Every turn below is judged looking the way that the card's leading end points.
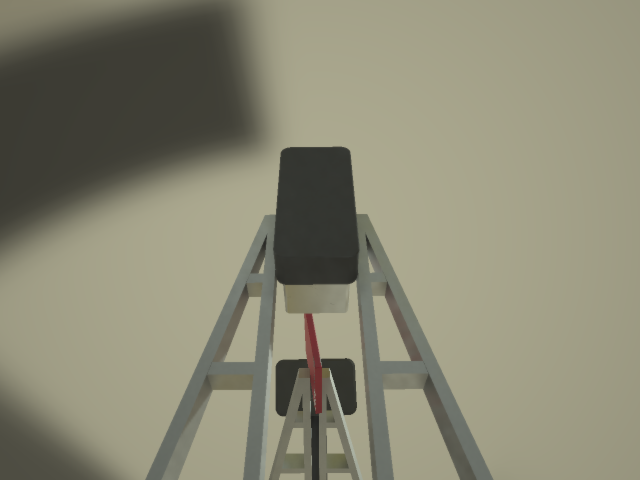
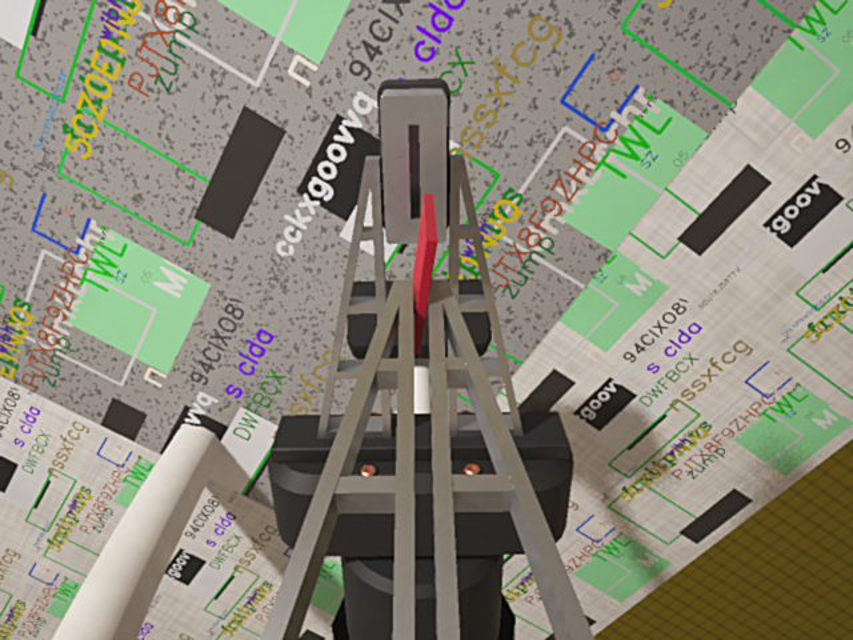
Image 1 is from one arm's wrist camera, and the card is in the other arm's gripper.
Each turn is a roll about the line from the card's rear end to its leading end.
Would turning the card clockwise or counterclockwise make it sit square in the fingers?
Counterclockwise
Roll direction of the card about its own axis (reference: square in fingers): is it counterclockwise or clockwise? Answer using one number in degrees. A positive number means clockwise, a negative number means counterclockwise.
9
